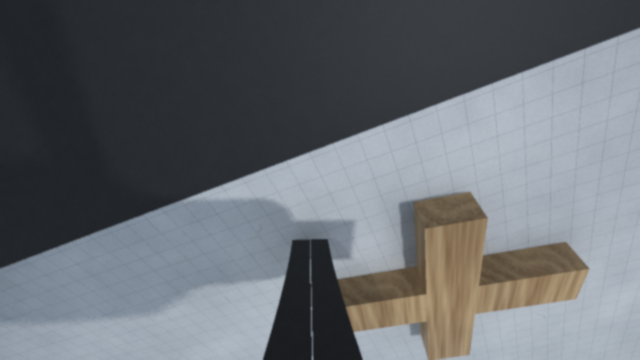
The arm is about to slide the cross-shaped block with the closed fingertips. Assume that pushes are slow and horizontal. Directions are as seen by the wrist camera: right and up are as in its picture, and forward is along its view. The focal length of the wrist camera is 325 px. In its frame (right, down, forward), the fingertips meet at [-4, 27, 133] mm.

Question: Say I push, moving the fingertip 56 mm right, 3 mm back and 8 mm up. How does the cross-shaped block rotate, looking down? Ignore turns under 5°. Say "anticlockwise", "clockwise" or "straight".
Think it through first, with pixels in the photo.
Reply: The push goes from [310, 245] to [451, 226].
In the photo, it goes mostly right.
The center of mass is at [445, 290]. Projected to the push's height, it's at [443, 285].
The push's line passes above the center of mass.
Pushing right, above the center of mass, turns it clockwise.
Answer: clockwise
